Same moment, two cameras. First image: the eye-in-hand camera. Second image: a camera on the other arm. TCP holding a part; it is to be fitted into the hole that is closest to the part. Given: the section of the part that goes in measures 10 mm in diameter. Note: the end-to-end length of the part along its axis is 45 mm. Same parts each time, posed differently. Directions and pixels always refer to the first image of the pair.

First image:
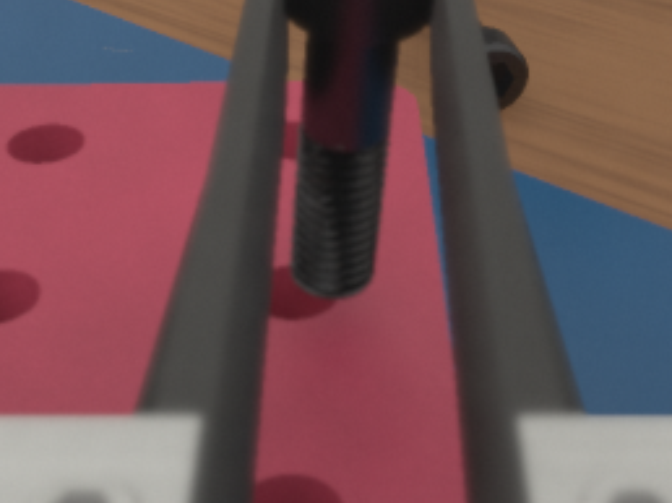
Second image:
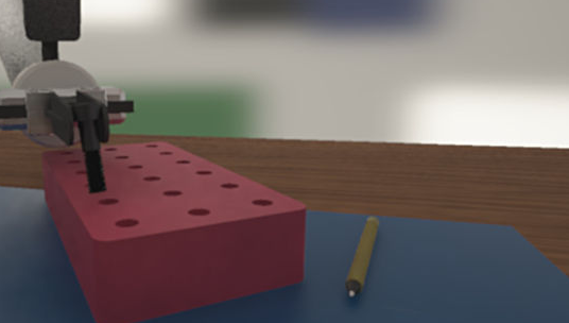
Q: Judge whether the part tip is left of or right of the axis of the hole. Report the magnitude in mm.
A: right, 4.4 mm

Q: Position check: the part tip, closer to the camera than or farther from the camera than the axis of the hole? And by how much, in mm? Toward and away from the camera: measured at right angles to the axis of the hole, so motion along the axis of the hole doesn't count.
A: closer, 3.1 mm
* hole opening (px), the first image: (293,291)
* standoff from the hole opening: 5.0 mm

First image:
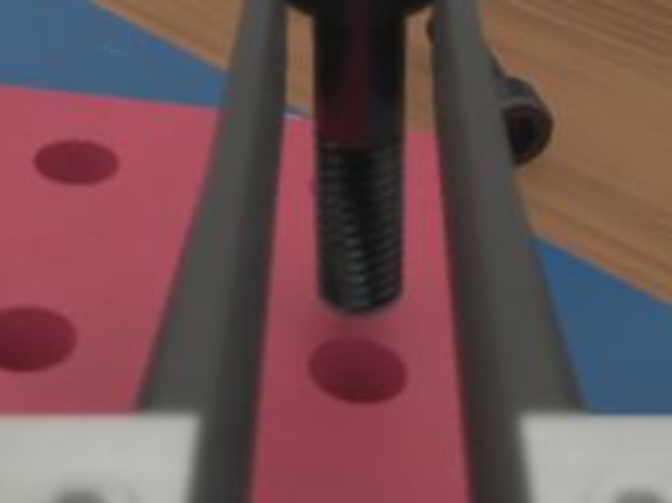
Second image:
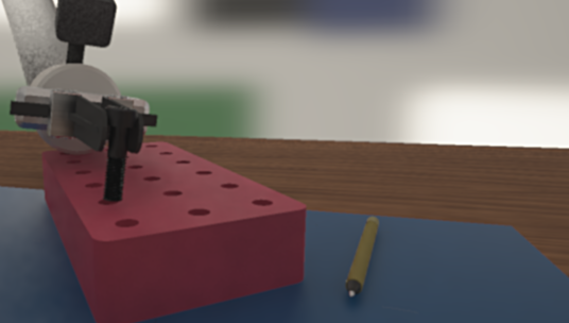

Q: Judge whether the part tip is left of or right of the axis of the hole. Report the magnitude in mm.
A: left, 1.3 mm

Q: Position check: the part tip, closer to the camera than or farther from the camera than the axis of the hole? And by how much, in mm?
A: farther, 8.8 mm
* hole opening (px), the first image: (357,369)
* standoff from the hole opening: 3.6 mm

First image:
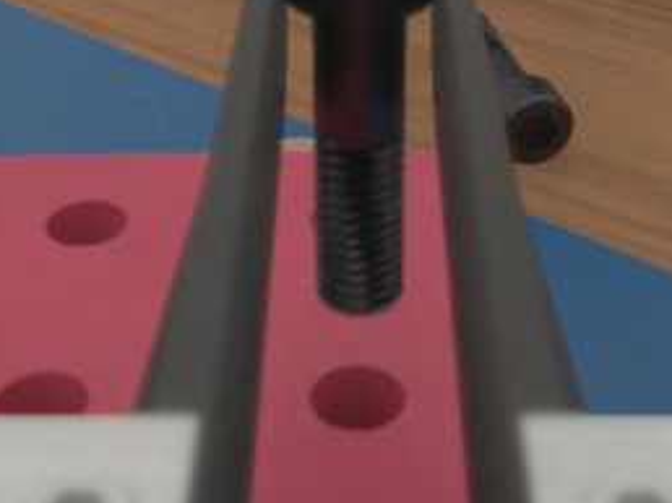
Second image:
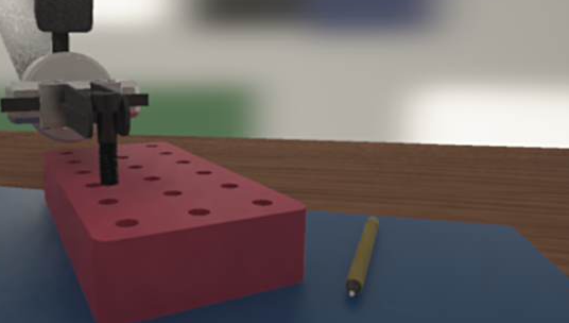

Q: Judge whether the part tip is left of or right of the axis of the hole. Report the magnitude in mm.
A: right, 0.2 mm

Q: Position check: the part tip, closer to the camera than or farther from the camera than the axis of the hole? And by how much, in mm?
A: farther, 5.0 mm
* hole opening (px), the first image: (357,397)
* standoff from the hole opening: 10.6 mm
